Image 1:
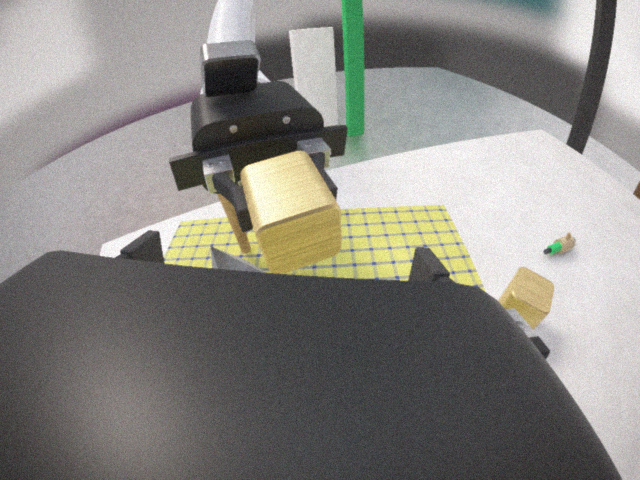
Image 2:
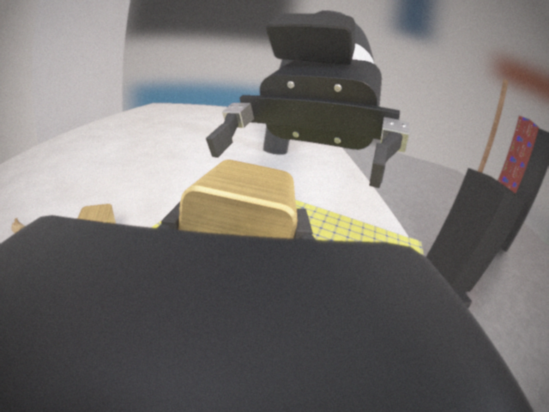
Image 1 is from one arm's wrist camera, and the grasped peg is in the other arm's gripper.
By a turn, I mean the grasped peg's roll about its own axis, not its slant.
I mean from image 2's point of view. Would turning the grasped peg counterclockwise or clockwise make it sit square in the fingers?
Counterclockwise
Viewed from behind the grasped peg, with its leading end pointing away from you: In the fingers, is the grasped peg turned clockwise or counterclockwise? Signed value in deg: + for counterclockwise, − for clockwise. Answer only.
-8.3
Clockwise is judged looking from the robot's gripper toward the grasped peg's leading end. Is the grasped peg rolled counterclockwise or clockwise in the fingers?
Clockwise
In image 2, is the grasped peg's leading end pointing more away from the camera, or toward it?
Away
